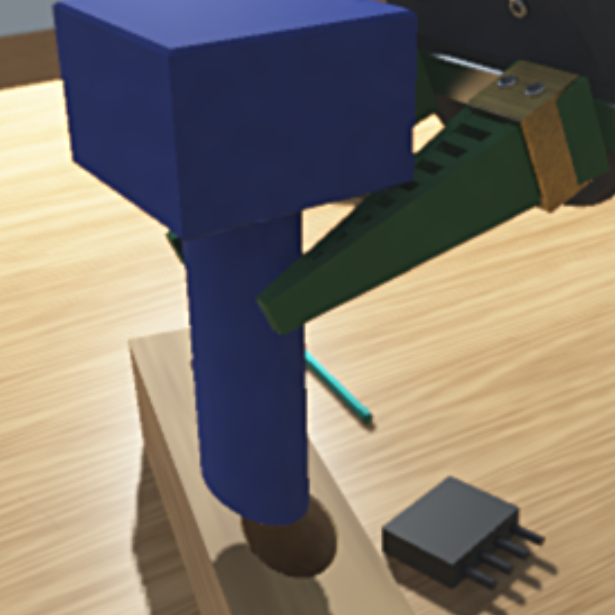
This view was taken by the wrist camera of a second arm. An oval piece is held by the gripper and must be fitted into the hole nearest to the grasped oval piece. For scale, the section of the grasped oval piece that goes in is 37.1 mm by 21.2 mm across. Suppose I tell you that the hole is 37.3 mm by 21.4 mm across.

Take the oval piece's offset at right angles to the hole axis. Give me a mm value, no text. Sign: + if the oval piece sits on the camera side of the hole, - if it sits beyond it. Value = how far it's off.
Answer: -1.9
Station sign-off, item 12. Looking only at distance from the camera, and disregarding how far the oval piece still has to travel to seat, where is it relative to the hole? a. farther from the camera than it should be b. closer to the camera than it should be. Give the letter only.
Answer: a
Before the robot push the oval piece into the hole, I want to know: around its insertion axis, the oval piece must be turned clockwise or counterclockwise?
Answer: Clockwise
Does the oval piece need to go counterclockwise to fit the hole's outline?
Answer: No
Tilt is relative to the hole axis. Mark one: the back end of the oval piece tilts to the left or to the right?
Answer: right
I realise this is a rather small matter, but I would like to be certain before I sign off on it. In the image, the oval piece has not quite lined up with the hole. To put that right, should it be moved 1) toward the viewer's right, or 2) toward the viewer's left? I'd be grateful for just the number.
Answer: 1
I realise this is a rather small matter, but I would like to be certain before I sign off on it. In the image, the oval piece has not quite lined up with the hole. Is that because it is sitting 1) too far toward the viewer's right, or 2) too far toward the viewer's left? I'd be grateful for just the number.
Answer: 2
